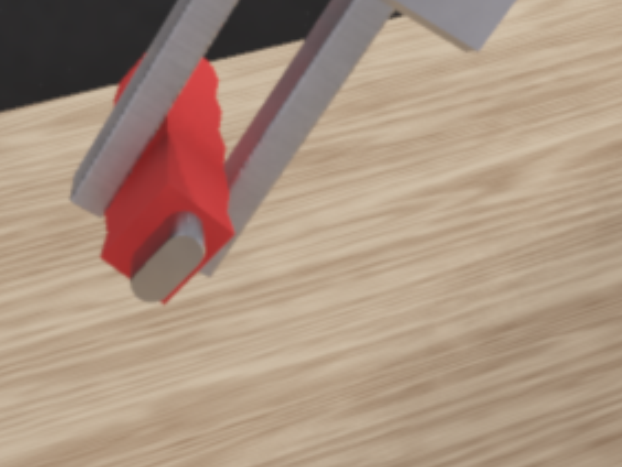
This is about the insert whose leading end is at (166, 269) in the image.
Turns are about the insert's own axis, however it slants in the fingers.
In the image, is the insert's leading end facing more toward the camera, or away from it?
Toward
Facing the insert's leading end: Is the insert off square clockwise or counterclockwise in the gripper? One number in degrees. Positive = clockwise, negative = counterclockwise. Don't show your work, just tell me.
9
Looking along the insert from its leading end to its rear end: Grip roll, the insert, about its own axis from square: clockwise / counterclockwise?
Clockwise
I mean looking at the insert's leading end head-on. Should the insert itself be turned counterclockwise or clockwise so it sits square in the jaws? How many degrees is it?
Counterclockwise, 9°
